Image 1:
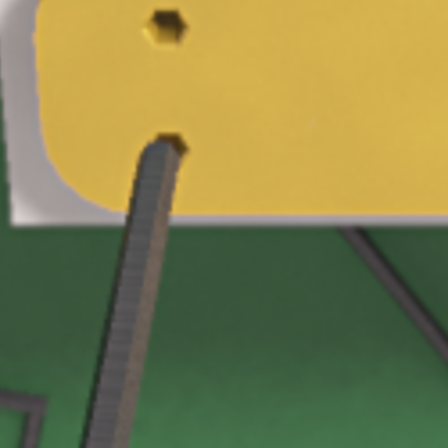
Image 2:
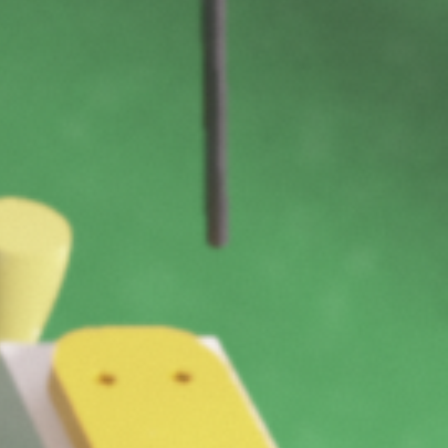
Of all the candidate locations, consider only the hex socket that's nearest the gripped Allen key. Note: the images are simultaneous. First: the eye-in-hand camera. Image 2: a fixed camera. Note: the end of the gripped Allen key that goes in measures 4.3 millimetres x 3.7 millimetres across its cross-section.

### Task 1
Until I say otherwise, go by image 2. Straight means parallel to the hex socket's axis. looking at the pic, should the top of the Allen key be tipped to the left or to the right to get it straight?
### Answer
right
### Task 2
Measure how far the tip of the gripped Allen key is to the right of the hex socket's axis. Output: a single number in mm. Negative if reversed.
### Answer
0
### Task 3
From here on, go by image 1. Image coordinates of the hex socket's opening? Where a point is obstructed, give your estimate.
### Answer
(165, 28)
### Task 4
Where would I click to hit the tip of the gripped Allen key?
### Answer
(159, 155)
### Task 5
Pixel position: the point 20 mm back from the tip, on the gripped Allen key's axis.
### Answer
(133, 293)
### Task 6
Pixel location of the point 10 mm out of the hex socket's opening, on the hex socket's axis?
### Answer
(163, 66)
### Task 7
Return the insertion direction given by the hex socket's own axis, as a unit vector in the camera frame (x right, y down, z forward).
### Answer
[0.00, -0.65, 0.76]
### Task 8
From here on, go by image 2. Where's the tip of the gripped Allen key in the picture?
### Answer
(217, 243)
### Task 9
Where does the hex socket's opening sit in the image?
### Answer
(180, 375)
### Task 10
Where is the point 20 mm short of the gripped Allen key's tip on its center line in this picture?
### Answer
(215, 150)
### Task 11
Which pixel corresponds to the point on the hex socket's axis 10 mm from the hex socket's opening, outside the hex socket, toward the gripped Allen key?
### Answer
(191, 333)
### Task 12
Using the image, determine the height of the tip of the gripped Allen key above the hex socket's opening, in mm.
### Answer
31
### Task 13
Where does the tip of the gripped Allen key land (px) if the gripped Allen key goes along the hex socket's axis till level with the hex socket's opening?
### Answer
(181, 375)
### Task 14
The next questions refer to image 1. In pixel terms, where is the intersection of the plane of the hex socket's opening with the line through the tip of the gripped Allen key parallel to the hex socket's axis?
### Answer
(166, 28)
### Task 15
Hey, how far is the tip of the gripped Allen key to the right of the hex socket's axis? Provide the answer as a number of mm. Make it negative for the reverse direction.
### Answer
0
